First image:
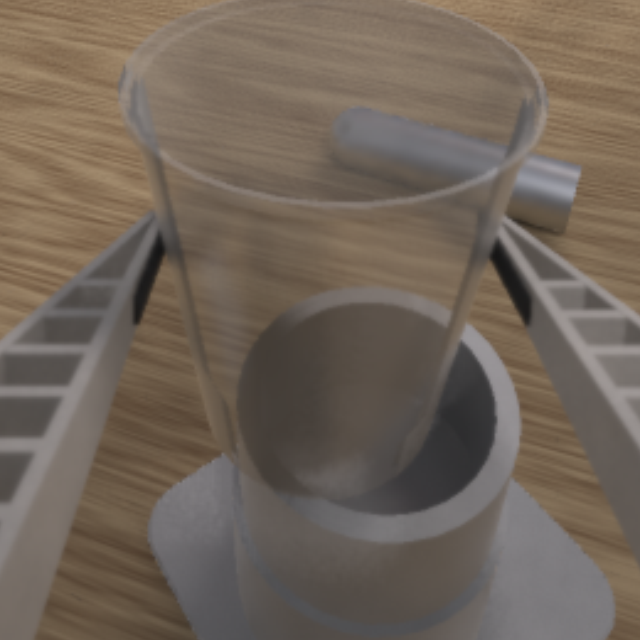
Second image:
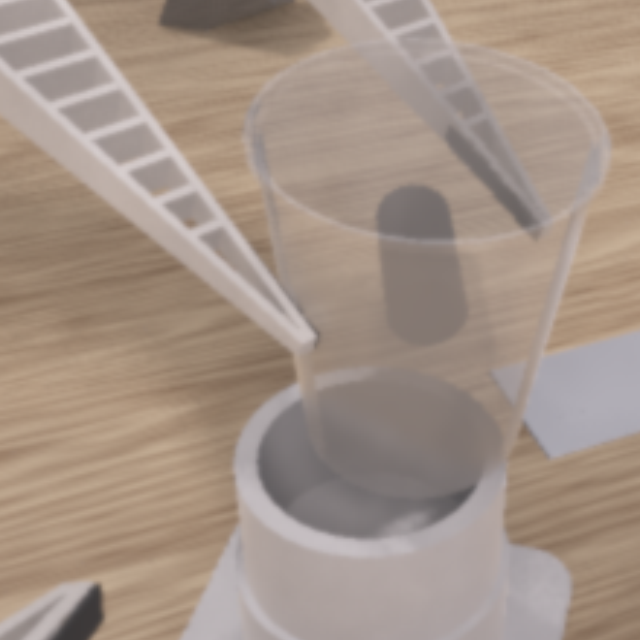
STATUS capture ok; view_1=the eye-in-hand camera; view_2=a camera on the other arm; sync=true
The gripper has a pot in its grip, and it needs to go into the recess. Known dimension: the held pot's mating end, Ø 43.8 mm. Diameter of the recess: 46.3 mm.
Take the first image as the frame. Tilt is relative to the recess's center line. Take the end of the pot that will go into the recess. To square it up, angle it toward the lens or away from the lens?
Away from the lens
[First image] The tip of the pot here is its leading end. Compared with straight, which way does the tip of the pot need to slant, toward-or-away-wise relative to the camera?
Away from the camera
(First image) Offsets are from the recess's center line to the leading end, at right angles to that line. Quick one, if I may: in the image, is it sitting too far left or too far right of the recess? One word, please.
left
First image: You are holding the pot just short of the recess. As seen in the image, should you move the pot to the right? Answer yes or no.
Yes
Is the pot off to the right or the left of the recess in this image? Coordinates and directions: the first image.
The left
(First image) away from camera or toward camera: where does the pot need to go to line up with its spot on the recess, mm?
away from camera, 2 mm
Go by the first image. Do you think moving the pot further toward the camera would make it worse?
Yes
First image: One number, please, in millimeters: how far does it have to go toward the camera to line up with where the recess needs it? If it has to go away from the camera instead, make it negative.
-2 mm
